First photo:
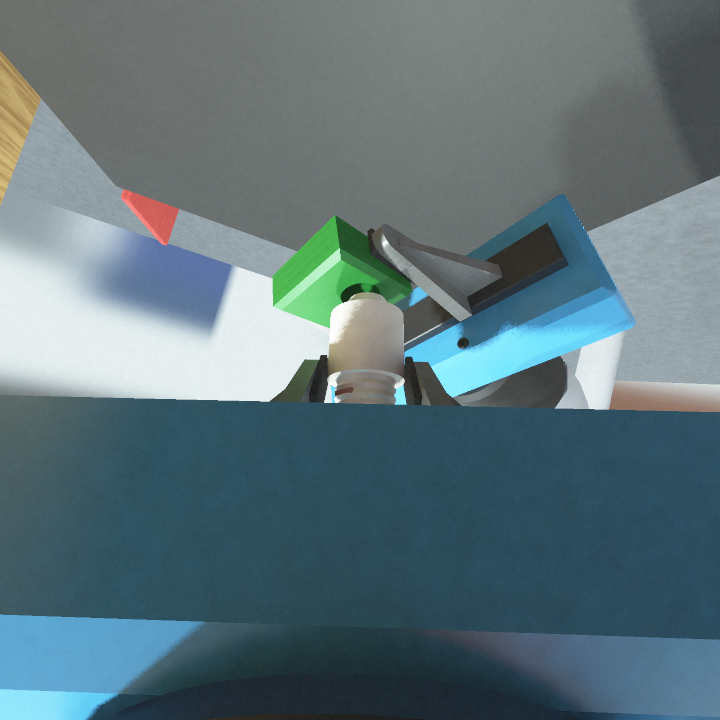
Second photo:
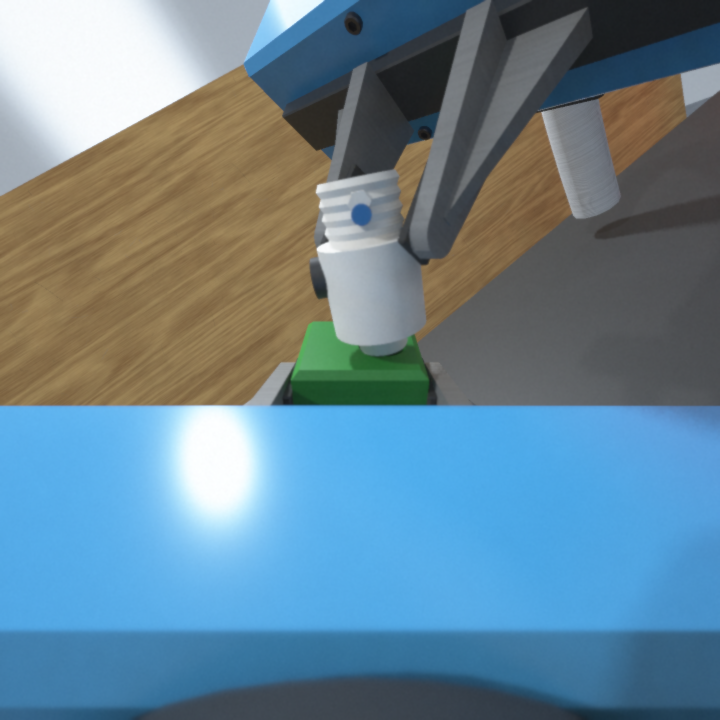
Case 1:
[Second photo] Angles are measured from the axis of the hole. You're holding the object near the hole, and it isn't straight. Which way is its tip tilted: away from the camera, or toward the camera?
toward
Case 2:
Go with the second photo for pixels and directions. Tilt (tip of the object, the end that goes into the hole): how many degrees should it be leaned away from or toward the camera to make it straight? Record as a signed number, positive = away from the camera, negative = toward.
1.6°
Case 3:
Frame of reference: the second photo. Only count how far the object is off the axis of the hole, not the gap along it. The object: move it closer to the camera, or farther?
Farther
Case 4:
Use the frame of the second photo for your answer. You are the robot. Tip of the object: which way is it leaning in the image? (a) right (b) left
a
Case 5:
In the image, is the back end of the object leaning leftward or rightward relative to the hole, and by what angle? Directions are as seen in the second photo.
Leftward, 10.4°
